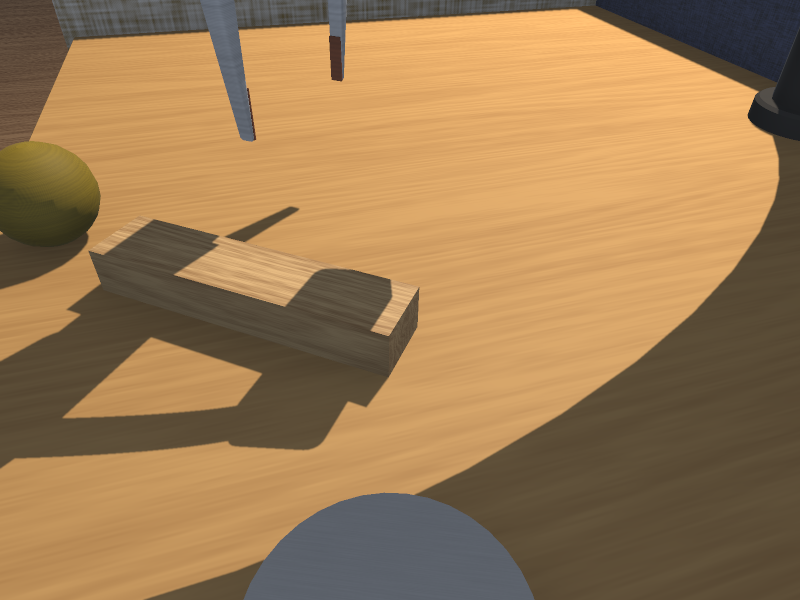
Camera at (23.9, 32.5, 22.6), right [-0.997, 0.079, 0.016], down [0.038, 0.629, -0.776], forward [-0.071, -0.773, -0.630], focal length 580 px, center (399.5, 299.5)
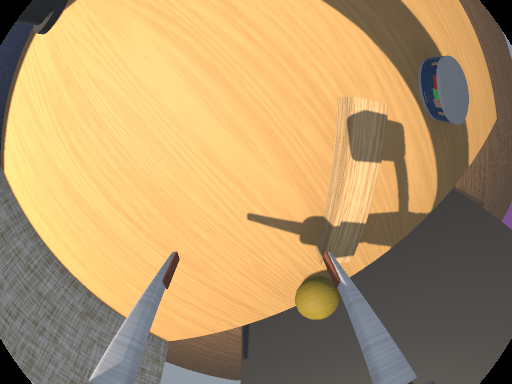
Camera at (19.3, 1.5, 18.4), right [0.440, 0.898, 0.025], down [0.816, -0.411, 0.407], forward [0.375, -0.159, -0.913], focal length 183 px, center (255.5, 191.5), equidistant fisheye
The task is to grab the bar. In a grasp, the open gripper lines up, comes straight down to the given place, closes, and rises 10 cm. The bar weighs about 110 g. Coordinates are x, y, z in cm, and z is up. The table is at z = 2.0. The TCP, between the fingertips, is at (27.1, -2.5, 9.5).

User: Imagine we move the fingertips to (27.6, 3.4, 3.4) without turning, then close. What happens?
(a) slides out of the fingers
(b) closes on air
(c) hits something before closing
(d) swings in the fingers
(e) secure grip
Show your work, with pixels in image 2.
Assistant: Open fingertips: (255, 190) and (356, 190)
Their height above the table: 1.4 cm
Way in: a finger hits the bar at (365, 193).
Answer: c
